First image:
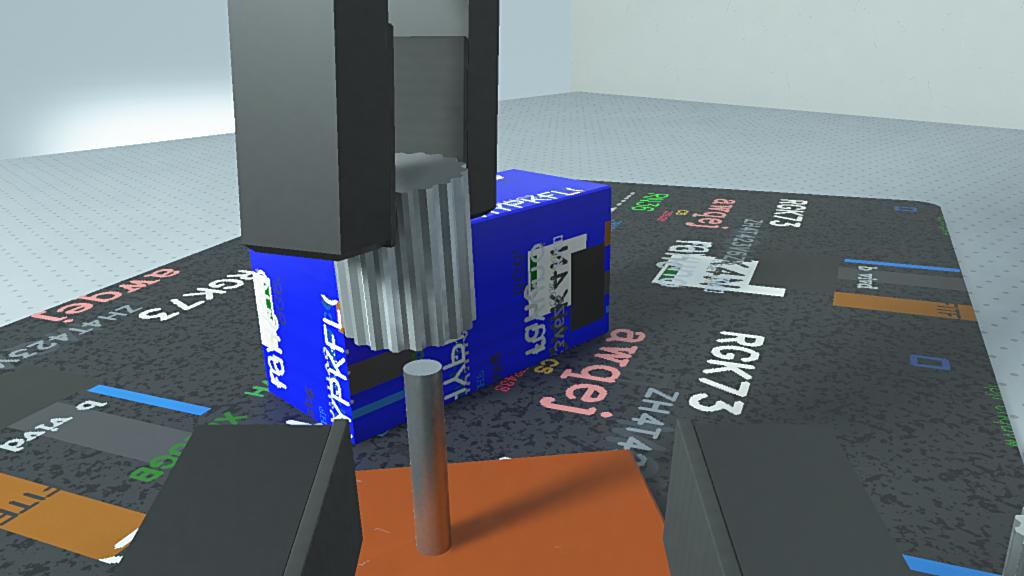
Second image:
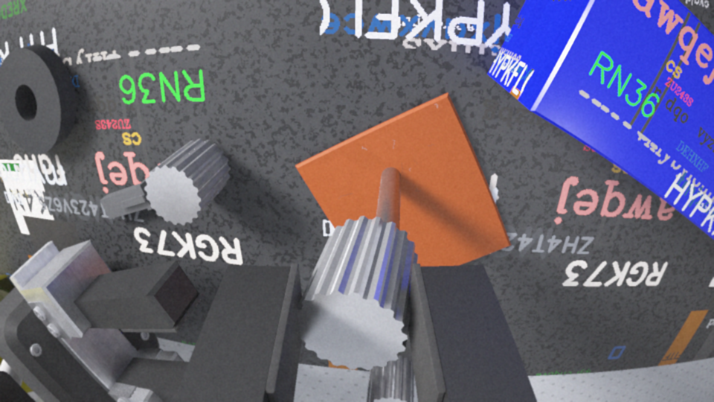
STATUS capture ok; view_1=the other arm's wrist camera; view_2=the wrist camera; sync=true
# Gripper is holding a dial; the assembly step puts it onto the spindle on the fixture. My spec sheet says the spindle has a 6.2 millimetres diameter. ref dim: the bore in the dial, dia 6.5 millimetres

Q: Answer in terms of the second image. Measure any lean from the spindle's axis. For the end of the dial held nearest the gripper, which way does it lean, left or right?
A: left

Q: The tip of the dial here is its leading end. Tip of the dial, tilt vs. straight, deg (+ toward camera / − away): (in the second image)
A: 2°

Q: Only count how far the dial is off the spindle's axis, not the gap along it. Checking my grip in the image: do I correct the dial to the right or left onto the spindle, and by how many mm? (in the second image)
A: Right, 2.9 mm
